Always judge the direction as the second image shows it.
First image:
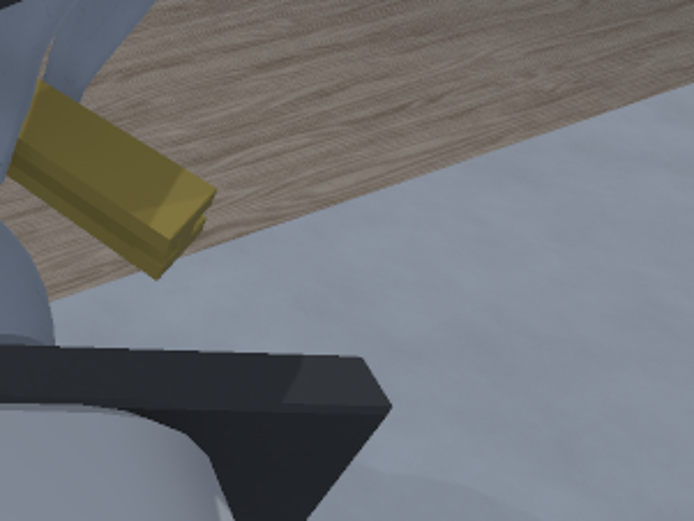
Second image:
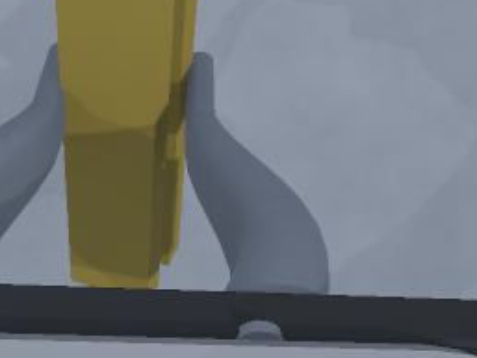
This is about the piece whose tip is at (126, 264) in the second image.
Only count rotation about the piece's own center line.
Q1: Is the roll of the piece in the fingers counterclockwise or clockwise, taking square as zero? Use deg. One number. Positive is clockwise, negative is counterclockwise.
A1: 20

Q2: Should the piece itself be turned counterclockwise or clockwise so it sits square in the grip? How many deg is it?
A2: counterclockwise, 20°
